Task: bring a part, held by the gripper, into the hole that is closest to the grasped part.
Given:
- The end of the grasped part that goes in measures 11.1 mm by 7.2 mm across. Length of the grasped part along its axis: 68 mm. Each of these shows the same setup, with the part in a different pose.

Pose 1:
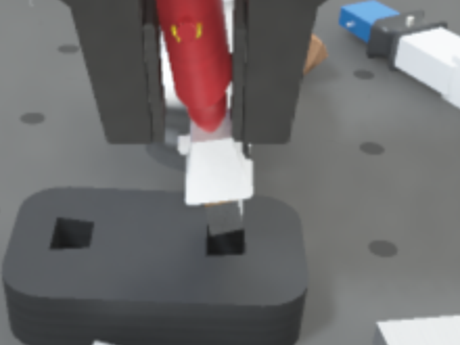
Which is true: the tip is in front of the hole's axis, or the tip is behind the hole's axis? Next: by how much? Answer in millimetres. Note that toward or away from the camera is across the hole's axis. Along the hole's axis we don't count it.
behind, 4.0 mm

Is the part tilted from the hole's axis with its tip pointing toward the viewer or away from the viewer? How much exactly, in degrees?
away, 7°

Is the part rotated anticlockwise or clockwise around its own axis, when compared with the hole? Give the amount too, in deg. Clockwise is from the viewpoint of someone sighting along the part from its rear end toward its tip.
clockwise, 1°

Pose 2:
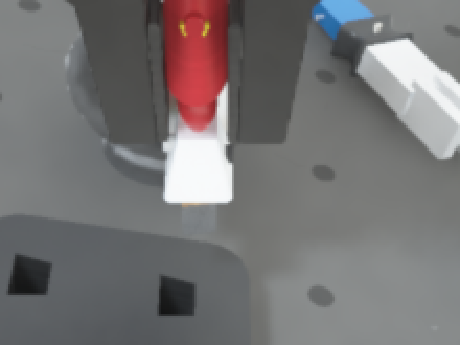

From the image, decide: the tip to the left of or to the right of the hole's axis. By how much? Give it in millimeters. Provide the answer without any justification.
right, 0.6 mm

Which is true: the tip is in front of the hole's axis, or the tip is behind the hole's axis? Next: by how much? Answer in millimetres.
behind, 8.0 mm

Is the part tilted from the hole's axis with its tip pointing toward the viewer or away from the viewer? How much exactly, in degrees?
toward, 3°

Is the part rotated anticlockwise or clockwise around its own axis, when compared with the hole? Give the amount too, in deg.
0°
